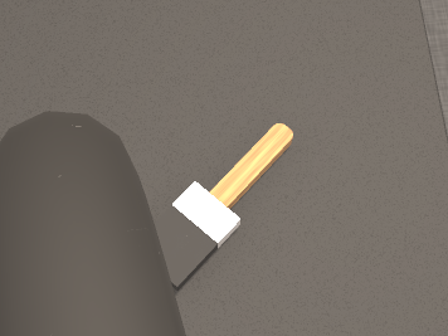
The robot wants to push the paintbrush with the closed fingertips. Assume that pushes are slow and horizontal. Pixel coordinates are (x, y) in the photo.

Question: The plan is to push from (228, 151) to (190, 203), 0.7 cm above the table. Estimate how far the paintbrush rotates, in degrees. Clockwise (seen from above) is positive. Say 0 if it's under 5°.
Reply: -8
